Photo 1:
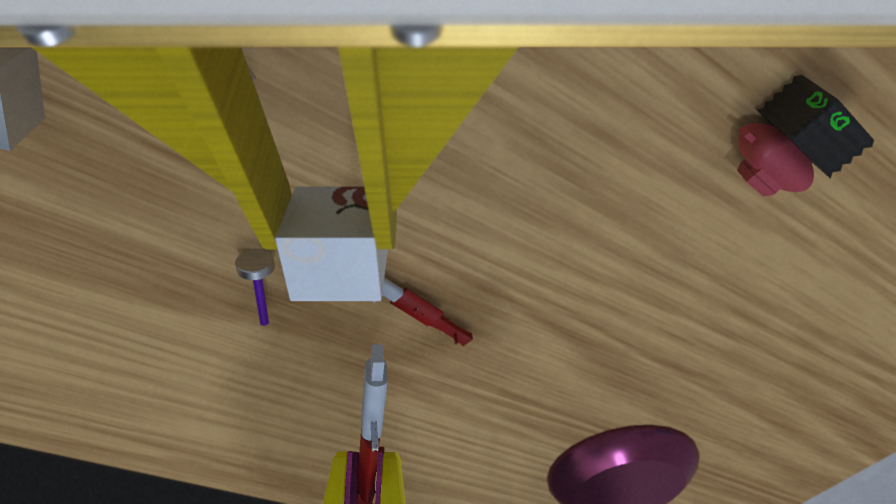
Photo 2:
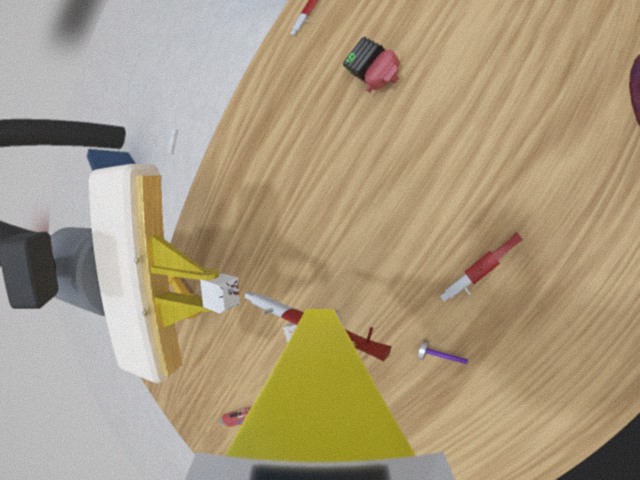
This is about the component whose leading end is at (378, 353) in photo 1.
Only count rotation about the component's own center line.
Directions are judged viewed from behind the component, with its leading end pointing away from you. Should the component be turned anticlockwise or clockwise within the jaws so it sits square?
Anticlockwise
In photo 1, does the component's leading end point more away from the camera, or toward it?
Toward
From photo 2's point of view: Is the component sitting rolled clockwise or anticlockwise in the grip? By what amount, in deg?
Clockwise, 9°
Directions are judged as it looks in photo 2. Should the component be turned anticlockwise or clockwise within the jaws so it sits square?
Anticlockwise
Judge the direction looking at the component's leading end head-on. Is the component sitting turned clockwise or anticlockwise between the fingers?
Anticlockwise
